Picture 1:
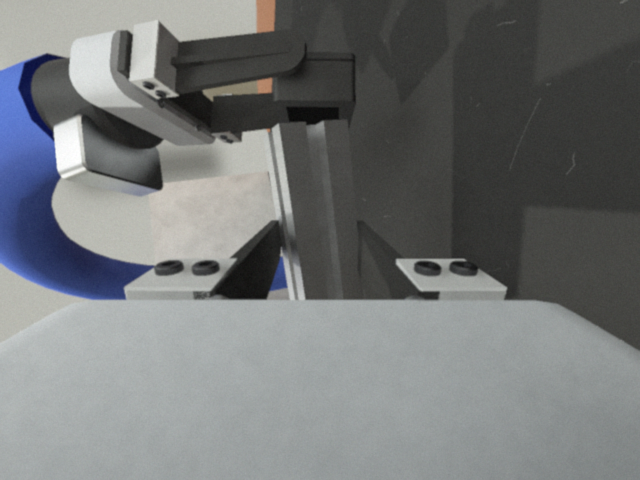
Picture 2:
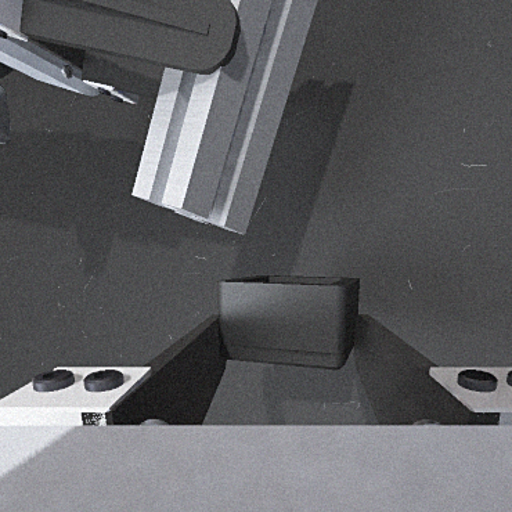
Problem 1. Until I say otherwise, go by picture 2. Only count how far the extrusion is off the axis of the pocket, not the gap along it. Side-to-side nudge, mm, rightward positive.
38.4 mm

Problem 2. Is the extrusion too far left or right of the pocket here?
left

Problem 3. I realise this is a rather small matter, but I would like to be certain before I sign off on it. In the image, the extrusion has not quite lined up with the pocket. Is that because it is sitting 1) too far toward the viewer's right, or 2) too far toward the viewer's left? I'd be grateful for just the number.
2

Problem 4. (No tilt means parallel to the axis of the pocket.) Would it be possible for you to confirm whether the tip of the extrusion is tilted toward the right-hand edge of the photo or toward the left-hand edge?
It is tilted toward the left-hand edge.

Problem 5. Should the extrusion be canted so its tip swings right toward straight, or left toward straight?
Right

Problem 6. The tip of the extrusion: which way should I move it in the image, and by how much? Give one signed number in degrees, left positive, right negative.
-18°

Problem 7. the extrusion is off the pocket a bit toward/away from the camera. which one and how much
away, 10.6 mm
